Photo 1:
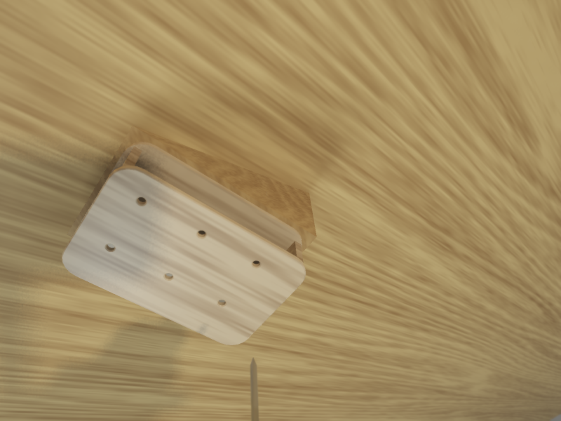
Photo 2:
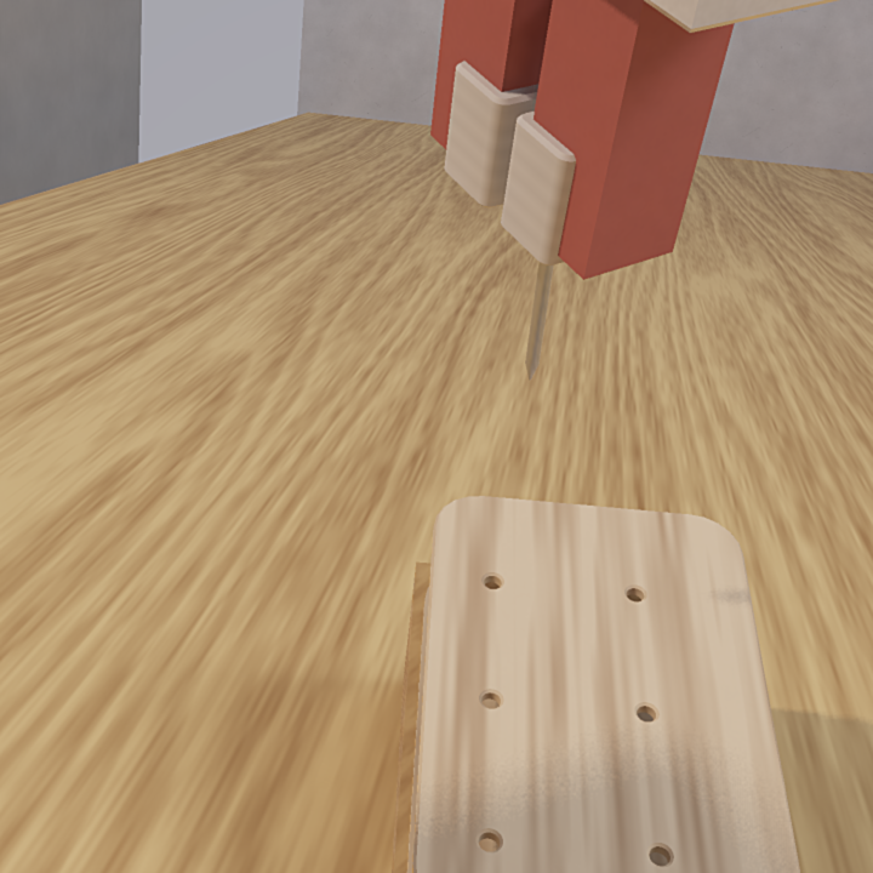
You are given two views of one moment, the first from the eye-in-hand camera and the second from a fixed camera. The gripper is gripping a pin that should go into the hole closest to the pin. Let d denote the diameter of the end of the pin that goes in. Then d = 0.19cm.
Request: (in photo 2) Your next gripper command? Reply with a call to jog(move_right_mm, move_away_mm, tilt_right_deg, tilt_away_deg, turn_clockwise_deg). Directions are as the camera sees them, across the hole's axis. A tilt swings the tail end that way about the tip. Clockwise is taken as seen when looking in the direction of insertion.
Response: jog(-0.3, 0.4, 1, -2, 0)
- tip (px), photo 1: (253, 357)
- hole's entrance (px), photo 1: (256, 264)
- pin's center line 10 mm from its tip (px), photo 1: (254, 388)
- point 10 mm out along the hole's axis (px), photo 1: (255, 282)
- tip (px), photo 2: (529, 379)
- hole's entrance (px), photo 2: (492, 580)
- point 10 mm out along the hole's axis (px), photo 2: (500, 537)
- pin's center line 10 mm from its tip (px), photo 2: (538, 319)
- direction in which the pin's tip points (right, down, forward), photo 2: [-0.07, 0.76, 0.65]
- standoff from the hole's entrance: 41.7 mm
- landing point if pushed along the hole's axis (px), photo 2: (494, 583)
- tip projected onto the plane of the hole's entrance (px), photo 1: (254, 264)
